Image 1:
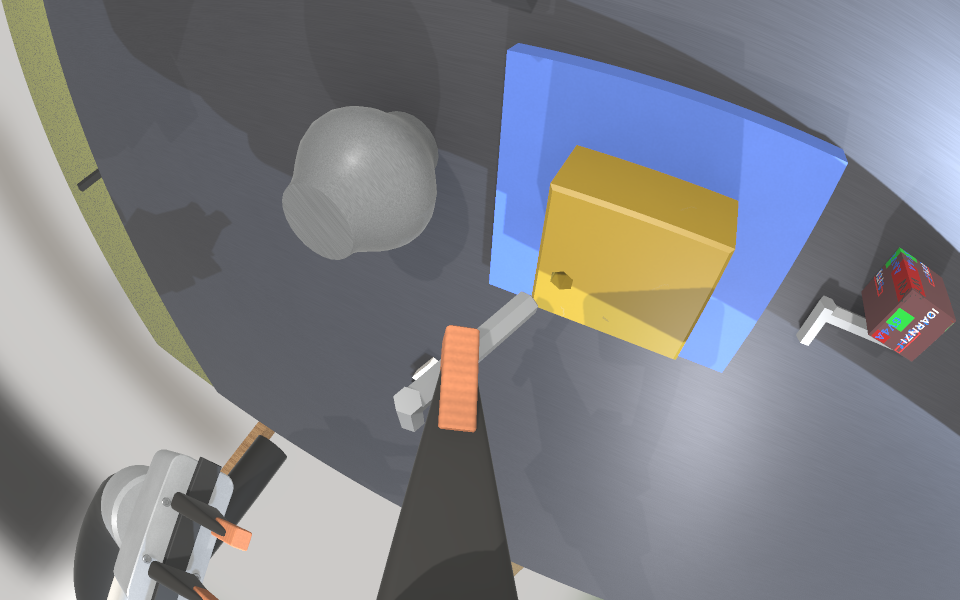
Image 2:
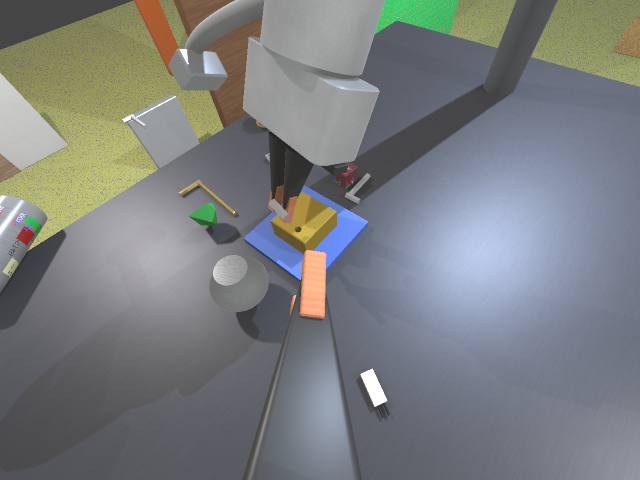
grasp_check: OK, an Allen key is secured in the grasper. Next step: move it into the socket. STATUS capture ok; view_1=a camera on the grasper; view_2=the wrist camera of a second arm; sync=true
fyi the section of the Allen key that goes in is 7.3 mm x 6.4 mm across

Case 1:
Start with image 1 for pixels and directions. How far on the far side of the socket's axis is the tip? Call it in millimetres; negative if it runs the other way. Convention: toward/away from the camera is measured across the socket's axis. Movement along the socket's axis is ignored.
-3.6
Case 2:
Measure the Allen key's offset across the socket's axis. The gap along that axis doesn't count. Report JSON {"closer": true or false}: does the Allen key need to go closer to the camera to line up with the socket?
{"closer": false}
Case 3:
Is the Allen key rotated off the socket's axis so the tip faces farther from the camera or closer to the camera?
Closer
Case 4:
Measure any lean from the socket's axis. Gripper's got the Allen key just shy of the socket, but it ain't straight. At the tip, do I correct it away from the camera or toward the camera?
Away
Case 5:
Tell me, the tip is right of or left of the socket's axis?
Left
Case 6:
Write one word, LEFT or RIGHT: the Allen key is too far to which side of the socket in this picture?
LEFT
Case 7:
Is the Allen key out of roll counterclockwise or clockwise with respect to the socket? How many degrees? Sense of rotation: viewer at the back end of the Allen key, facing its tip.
10° clockwise
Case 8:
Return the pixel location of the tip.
(529, 301)
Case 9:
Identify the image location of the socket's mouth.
(561, 280)
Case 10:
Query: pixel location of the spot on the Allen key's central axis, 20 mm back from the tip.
(477, 346)
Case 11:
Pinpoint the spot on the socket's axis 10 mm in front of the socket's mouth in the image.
(550, 302)
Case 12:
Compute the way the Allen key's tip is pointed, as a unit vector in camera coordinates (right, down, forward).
[0.72, -0.59, 0.38]
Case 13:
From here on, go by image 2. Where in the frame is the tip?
(289, 220)
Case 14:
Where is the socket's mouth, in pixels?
(298, 229)
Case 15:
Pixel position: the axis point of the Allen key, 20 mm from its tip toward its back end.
(283, 213)
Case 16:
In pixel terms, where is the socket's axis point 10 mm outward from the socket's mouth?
(296, 223)
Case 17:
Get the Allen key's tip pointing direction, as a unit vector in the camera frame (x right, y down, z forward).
[0.16, 0.20, 0.97]
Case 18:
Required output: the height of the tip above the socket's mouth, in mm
16.3
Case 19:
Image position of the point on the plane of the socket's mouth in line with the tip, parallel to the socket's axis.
(291, 230)
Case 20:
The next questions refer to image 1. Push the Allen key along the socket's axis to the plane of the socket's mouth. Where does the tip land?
(549, 264)
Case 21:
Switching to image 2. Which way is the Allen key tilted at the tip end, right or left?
Right
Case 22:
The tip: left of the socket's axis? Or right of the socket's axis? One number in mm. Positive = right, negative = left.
-6.3
